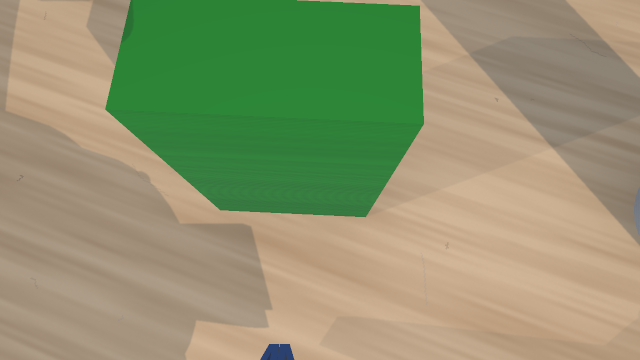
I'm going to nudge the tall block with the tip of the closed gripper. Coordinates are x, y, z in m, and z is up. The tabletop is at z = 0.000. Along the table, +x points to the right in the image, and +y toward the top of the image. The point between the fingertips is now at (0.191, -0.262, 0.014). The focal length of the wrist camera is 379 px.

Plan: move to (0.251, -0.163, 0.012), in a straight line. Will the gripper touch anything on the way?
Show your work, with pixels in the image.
Path of the gripper's tip: (279, 355) to (436, 82)
Height above the table: 0.014 m to 0.012 m
After 0.052 m, a finger hits the tall block at (368, 207).
Answer: Yes.

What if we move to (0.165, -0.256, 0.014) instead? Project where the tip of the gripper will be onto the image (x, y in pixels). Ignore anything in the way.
(199, 333)

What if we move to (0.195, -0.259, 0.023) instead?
(291, 348)
